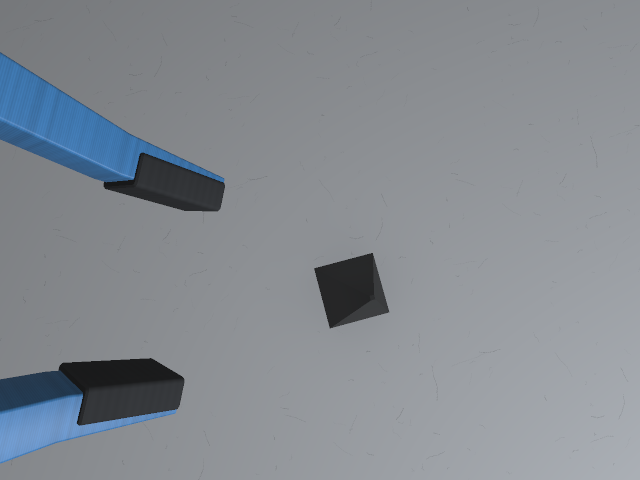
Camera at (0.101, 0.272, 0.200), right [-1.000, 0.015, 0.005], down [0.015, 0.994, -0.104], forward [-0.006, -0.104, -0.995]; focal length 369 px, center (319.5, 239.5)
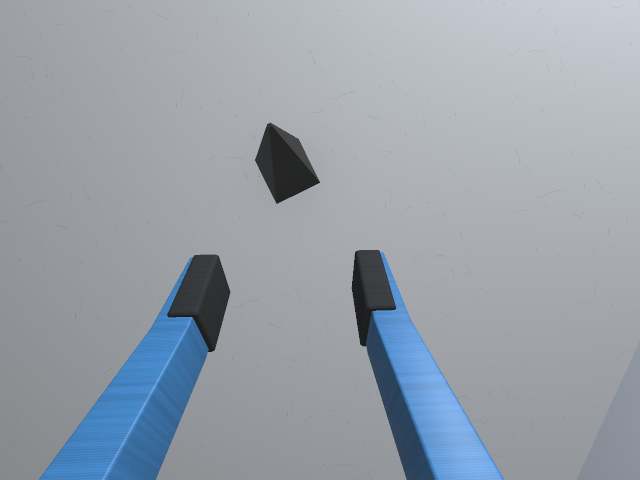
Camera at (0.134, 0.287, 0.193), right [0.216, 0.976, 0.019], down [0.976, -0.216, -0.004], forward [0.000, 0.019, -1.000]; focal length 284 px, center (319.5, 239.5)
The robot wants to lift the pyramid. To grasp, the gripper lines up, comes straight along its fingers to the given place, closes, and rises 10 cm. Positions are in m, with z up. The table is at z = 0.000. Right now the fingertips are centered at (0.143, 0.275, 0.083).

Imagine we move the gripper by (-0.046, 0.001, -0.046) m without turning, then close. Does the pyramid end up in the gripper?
No.

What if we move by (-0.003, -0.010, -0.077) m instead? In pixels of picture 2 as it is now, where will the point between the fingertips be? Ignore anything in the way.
(283, 257)

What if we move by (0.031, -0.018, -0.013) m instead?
(267, 348)

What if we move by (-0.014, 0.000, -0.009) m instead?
(284, 237)

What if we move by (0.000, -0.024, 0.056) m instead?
(136, 333)

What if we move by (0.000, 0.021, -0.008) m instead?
(340, 258)

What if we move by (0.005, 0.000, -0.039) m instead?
(298, 274)
